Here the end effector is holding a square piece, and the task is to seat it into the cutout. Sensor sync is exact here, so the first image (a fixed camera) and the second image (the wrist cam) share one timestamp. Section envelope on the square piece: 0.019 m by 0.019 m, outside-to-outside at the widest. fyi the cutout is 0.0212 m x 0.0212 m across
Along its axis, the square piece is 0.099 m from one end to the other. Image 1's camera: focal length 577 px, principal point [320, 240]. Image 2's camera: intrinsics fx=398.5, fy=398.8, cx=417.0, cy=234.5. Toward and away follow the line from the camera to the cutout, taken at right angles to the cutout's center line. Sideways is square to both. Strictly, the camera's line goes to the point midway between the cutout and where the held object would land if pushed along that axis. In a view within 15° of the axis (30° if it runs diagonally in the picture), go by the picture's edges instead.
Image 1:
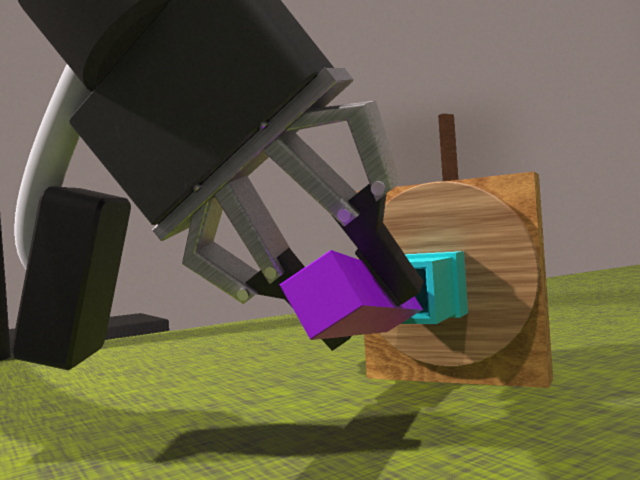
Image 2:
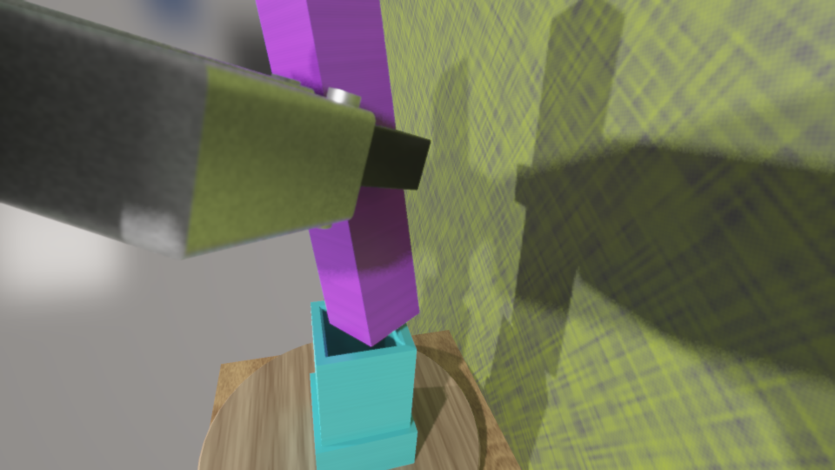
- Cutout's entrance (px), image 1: [404, 293]
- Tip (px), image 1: [393, 302]
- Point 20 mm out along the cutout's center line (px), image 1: [388, 298]
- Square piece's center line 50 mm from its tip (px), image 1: [364, 299]
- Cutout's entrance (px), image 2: [360, 324]
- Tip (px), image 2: [374, 319]
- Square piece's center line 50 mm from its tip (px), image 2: [344, 150]
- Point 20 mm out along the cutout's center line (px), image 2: [360, 269]
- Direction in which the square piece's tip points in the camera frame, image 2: [0.11, 0.92, 0.37]
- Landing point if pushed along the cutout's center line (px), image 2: [374, 330]
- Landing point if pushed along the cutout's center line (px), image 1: [397, 301]
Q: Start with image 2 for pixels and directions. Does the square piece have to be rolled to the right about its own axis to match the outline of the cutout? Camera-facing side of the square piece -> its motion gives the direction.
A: No
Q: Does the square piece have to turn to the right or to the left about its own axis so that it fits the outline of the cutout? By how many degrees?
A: Left, 31 degrees
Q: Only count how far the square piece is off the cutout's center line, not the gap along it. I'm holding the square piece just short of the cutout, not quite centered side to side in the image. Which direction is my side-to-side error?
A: Rightward.
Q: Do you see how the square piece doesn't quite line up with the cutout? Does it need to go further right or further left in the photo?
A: It needs to go further left.
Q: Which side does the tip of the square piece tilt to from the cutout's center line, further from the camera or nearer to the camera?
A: Nearer
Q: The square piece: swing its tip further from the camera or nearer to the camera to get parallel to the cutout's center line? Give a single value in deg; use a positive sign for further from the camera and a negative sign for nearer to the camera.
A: 7
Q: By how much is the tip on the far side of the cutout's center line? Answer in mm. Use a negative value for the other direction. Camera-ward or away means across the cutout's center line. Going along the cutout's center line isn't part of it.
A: -2.8
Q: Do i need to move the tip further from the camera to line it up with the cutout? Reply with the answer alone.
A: Yes
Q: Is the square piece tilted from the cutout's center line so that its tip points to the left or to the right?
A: Right
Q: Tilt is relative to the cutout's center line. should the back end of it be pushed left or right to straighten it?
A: right
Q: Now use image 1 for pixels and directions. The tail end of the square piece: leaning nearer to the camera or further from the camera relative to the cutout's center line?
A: Nearer
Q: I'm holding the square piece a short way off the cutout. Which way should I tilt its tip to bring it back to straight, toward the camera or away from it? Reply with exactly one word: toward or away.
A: toward
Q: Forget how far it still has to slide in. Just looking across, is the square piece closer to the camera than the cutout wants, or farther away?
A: farther away
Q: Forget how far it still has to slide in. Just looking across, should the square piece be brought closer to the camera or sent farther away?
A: closer
